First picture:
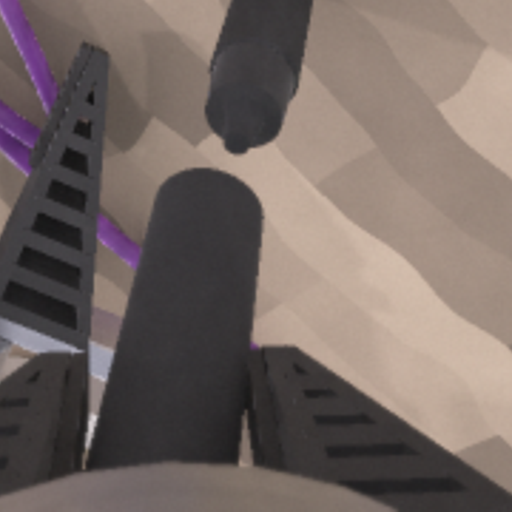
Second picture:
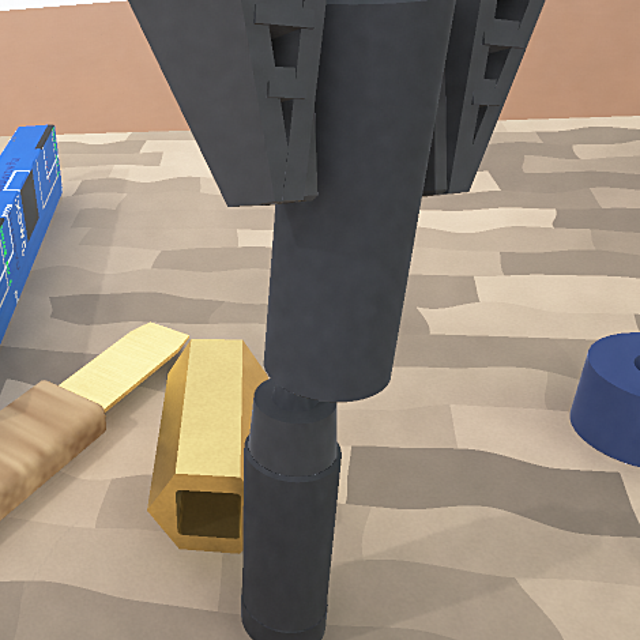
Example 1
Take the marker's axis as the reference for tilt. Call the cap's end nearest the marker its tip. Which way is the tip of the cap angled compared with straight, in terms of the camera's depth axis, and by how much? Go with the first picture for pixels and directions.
Away from the camera, 2°
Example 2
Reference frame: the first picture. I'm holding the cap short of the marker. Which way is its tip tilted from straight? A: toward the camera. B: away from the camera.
B
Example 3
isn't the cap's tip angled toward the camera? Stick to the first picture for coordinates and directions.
no
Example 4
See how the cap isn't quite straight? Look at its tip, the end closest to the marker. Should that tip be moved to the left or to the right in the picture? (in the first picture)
Right
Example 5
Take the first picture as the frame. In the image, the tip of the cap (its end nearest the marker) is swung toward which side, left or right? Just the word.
left
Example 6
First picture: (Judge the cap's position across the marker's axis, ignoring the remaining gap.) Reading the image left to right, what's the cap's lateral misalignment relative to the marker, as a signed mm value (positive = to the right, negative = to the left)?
-1.4 mm
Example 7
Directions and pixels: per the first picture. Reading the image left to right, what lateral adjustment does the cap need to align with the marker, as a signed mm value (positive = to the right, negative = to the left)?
+1.4 mm
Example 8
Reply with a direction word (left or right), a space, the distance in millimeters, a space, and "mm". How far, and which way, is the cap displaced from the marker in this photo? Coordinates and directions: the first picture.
left 1.4 mm
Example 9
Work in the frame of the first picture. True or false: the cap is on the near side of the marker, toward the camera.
False
